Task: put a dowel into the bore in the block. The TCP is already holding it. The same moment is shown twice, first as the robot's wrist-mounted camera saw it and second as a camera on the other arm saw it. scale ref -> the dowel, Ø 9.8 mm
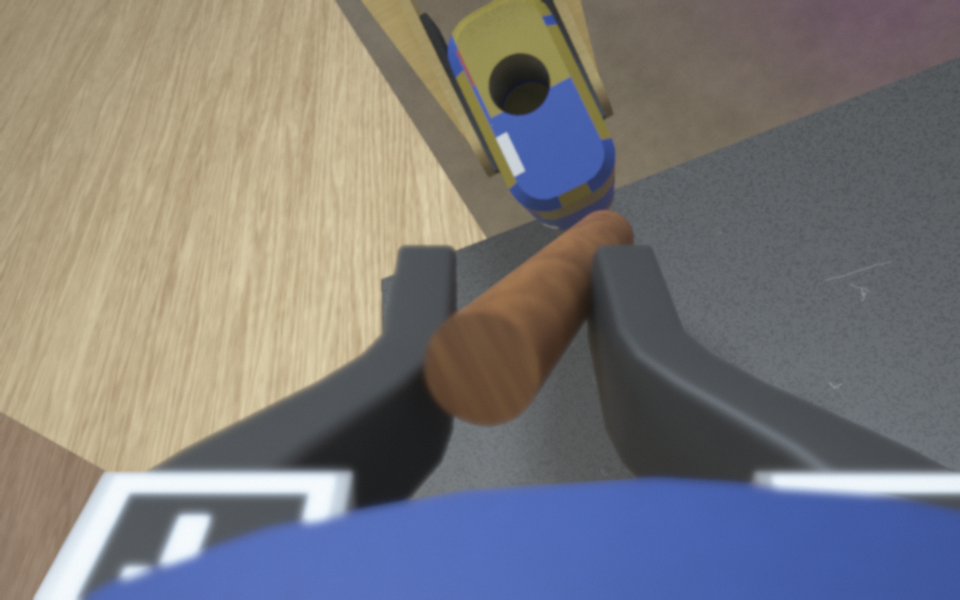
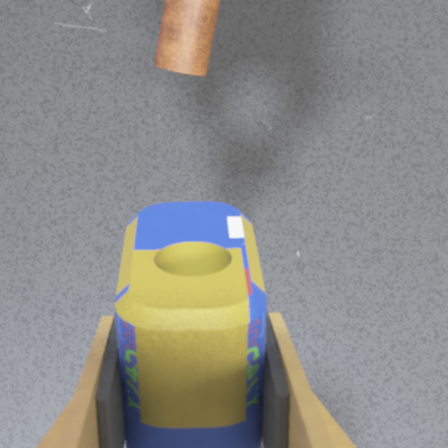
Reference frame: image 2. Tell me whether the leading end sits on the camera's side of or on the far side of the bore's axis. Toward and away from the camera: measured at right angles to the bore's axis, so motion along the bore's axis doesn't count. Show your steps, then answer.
Image 2: leading end at [180, 69], bore at [192, 258]
Image 1: leading end at [604, 239], bore at [519, 84]
Let g be the gap along the axis, d the offset away from image 2's camera, and s the offset to the right in image 2
s ≈ -1.5 mm
In image 2 it looks 34.8 mm out along the axis: 0.89 g + 0.45 d = 34.8
In image 1 it looks -28.9 mm out along the axis: 0.28 g - 0.96 d - 0.03 s = -28.9
Solving: g = 20.8 mm, d = 36.2 mm
Answer: far side
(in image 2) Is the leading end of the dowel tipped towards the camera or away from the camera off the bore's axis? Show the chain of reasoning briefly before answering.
Leading end at [180, 69]
10 mm back along its center line: [190, 13]
If it were straight, that would be at [178, 13]
The difference has a component of 1.3 px away from the camera
At about 0.97 px/mm, that's 1.3 / 0.97 = 1.3 mm
Its tail end leans asin(1.3 / 10) = 7° that way, so its leading end points towards the camera
Answer: towards
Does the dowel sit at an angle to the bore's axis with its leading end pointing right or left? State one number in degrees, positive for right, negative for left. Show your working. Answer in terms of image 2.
Leading end at [180, 69]
10 mm back along its center line: [190, 13]
If it were straight, that would be at [178, 13]
The difference has a component of 11.5 px right
At about 5.57 px/mm, that's 11.5 / 5.57 = 2.1 mm
Its tail end leans asin(2.1 / 10) = 12° that way, so its leading end points left
Answer: -12
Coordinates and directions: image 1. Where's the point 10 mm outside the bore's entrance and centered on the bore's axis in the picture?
[512, 70]
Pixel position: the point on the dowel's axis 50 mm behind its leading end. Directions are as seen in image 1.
[540, 306]
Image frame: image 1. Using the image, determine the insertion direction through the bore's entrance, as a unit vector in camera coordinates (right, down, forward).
[0.17, -0.02, 0.99]
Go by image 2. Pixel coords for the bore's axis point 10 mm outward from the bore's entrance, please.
[191, 199]
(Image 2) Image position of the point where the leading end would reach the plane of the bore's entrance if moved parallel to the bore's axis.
[182, 176]
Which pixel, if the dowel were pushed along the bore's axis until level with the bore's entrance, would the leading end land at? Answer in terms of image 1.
[605, 246]
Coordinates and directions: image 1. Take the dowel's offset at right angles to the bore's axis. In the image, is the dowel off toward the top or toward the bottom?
Bottom
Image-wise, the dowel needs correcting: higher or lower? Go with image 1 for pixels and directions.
Higher
